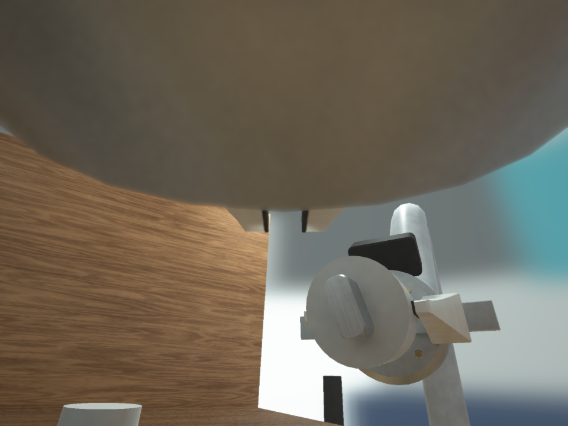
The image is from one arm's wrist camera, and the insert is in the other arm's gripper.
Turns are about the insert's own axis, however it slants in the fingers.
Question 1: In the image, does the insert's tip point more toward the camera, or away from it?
toward
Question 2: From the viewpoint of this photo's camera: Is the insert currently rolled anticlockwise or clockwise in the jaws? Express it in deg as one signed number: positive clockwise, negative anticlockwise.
-14.6
